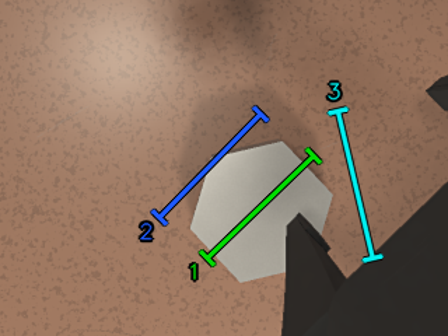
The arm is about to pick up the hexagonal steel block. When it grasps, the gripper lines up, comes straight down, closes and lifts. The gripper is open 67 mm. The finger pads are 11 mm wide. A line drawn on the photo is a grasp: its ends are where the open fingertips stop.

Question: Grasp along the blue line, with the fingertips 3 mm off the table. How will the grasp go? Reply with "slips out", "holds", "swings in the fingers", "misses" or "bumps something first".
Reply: slips out
